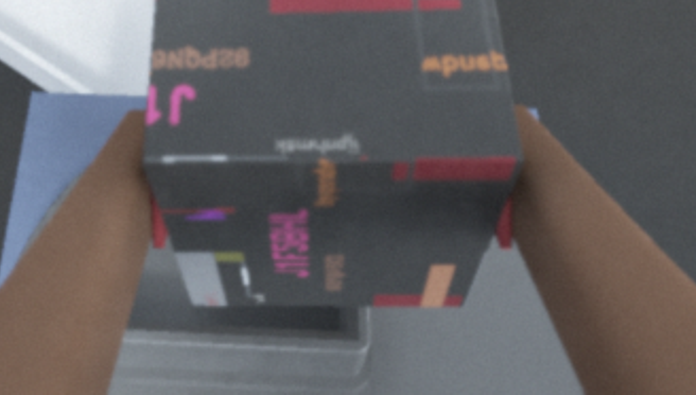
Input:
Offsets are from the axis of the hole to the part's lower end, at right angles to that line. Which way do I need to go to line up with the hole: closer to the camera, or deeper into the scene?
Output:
Deeper into the scene.
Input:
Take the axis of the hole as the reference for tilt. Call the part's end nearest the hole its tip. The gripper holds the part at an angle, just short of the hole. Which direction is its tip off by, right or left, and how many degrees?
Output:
Right, 4 degrees
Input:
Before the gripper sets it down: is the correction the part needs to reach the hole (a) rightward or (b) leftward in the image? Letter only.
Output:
b
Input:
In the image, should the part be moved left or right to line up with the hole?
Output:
Left
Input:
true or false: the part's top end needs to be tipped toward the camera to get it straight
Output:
false
